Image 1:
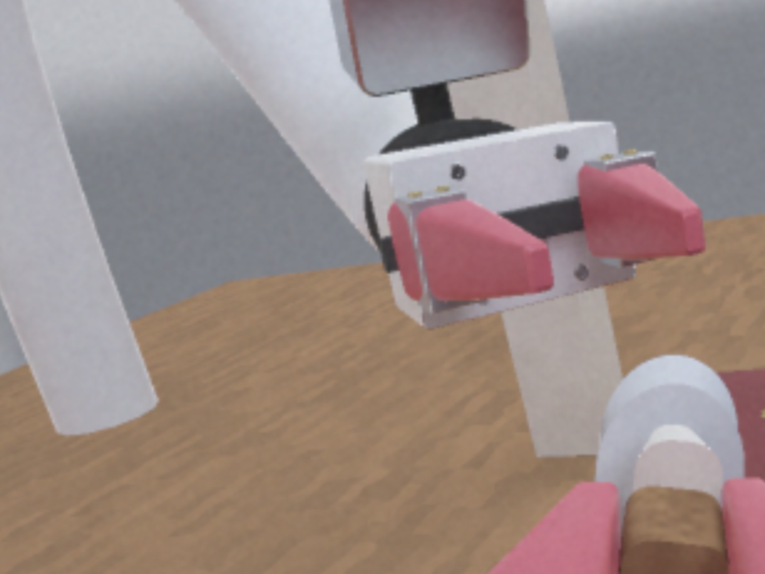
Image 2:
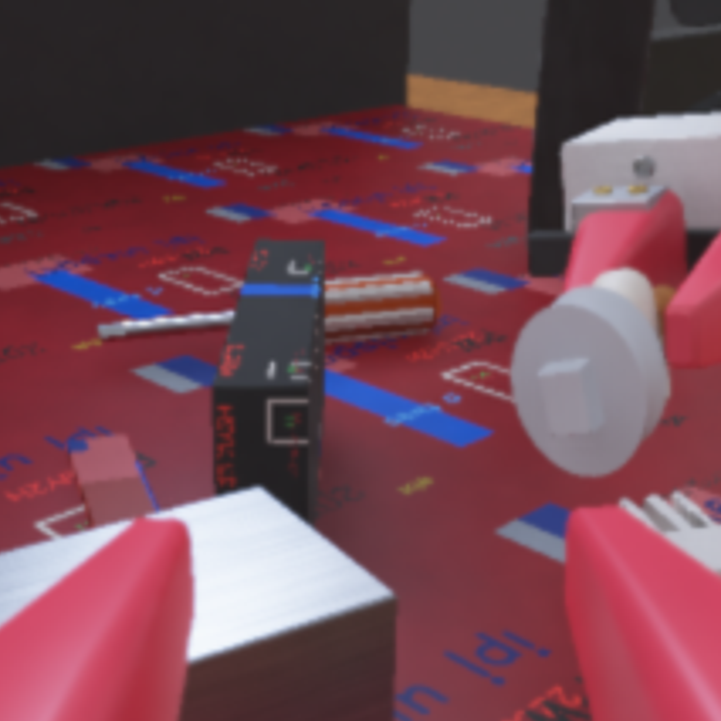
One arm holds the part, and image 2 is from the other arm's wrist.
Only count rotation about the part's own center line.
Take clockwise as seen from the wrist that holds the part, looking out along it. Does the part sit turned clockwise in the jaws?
Yes
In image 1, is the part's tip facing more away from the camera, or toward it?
Away
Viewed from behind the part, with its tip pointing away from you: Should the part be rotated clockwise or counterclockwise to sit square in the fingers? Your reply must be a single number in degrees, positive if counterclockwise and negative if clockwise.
8.1
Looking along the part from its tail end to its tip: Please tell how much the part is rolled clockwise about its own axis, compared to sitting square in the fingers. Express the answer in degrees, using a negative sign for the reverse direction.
8.1
